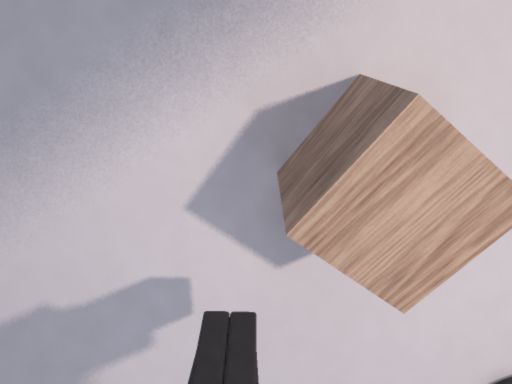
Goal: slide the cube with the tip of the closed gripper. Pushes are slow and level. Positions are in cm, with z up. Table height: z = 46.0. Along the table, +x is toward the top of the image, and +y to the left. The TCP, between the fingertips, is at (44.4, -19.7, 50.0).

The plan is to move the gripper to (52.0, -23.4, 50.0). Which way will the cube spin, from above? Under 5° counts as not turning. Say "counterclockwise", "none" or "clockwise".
clockwise
